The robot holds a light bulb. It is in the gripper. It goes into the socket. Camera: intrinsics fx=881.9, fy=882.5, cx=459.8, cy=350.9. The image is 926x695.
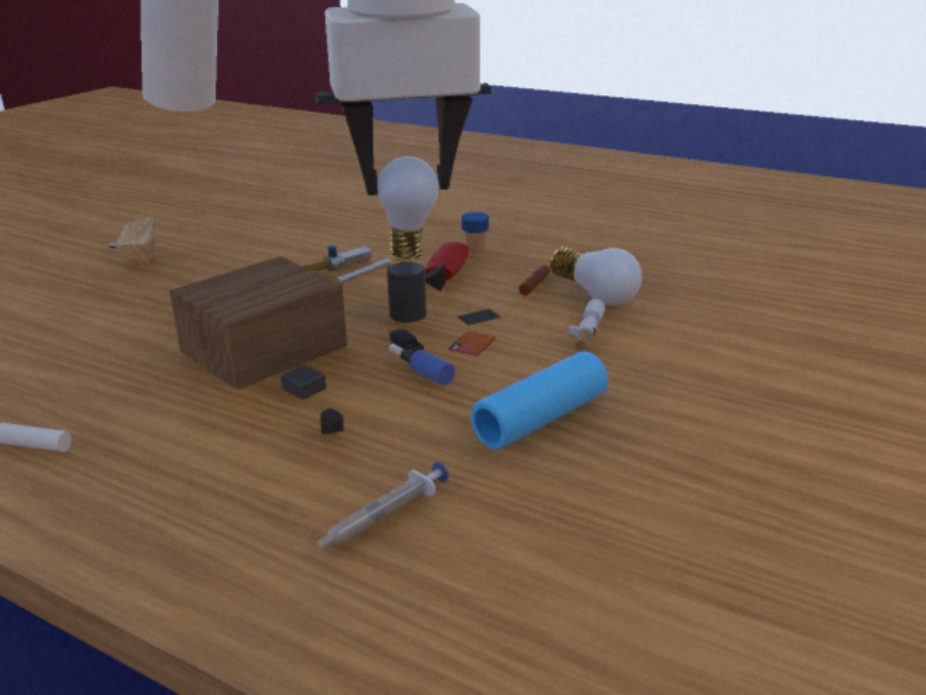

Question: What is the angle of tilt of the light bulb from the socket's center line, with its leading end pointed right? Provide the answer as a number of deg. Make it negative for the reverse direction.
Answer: -4

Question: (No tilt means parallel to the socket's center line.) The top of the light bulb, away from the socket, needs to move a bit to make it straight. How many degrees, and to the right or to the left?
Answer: 4° to the left

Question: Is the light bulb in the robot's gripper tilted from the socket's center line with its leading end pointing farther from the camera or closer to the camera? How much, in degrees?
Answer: 3° farther

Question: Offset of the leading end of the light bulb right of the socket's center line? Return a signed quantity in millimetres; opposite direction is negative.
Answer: 0.2

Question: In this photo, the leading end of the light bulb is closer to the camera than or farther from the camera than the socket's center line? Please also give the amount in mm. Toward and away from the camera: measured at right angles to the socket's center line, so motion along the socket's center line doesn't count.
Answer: Unclear from this view: somewhere between 2.0 mm closer and 11.0 mm farther. I'd look again from closer, or from another side.

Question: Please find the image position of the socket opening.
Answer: (405, 268)

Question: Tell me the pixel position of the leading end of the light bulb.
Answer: (405, 255)

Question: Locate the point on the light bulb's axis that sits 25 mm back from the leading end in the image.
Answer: (406, 225)

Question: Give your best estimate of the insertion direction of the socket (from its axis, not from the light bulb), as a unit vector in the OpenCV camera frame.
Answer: [0.01, 0.89, 0.46]

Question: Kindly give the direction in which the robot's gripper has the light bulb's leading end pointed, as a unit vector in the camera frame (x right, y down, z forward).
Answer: [-0.07, 0.86, 0.50]

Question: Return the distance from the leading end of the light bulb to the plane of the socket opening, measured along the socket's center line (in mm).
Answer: 10.1

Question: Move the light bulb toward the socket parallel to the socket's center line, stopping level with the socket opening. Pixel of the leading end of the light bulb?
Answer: (406, 267)
